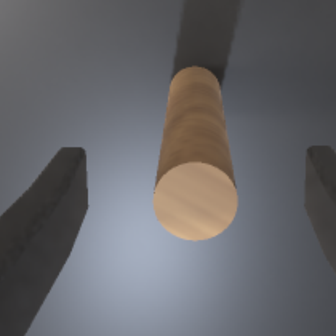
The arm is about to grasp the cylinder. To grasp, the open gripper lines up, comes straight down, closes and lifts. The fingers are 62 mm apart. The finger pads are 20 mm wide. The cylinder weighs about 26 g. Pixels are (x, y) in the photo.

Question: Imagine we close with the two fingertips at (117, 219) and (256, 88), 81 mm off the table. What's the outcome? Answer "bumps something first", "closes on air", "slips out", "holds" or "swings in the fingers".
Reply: holds
